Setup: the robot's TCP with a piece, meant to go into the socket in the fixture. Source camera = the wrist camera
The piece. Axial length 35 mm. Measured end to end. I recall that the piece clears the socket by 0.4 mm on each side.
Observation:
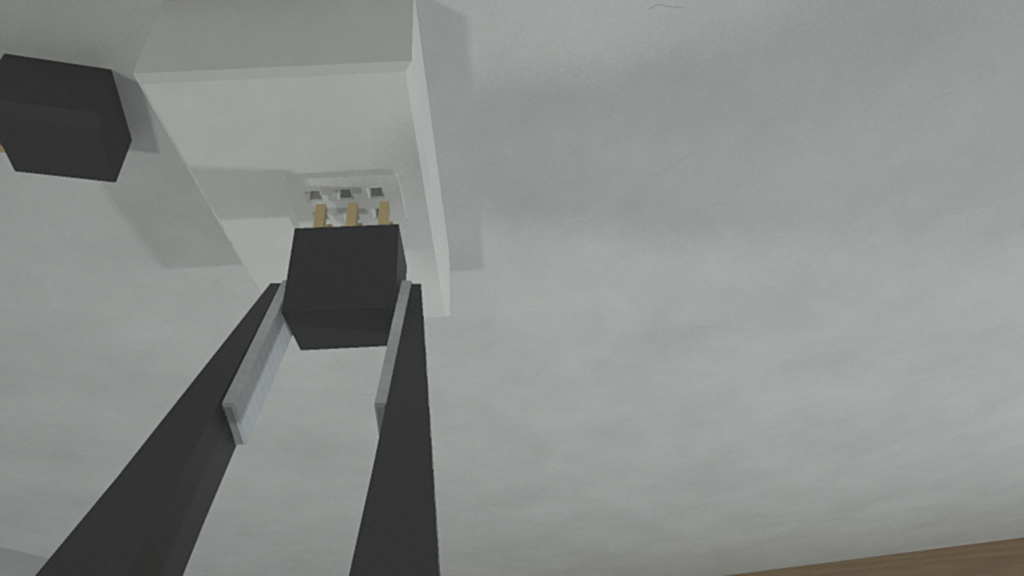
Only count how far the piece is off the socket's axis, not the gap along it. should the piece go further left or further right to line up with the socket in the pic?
further left
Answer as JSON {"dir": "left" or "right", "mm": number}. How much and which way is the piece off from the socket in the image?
{"dir": "right", "mm": 2.3}
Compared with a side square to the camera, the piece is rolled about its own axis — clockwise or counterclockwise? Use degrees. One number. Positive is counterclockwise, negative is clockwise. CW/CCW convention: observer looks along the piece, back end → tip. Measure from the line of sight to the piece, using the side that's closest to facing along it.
13
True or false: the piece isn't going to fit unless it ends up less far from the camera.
False
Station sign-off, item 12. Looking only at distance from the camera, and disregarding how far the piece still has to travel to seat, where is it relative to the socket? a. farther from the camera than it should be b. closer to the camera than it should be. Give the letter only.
b
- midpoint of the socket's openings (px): (348, 205)
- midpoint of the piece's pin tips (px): (356, 216)
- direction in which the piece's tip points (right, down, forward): [-0.07, -0.82, 0.57]
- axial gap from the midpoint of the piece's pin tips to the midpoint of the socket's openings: 4.7 mm
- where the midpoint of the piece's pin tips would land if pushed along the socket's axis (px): (357, 202)
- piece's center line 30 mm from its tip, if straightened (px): (347, 312)
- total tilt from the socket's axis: 0 deg
